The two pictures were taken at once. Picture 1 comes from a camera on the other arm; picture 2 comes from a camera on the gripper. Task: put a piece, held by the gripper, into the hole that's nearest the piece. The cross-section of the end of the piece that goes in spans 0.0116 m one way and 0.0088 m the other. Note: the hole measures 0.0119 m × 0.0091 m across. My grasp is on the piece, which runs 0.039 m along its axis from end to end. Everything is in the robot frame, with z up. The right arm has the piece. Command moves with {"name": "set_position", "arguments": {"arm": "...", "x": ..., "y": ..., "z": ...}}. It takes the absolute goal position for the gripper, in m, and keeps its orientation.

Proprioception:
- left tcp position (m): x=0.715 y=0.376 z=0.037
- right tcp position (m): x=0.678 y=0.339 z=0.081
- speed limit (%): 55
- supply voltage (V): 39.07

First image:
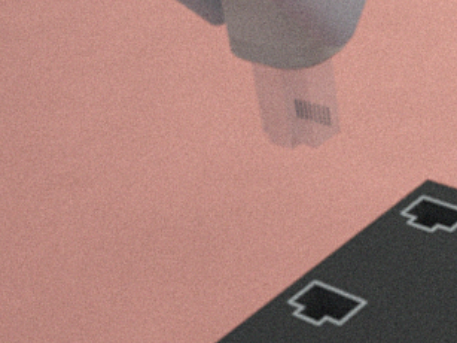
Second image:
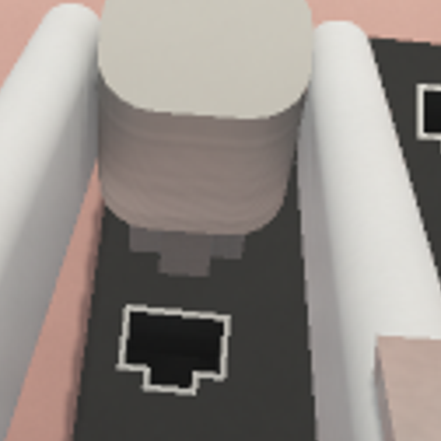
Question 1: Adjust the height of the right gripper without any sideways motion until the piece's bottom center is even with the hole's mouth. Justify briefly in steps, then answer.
Now at x=0.678 y=0.339 z=0.081
Move by x=0.000 y=0.000 z=-0.036
x: 0.678 + 0.000 = 0.678
y: 0.339 + 0.000 = 0.339
z: 0.081 - 0.036 = 0.045
Final answer: {"name": "set_position", "arguments": {"arm": "right", "x": 0.678, "y": 0.339, "z": 0.045}}
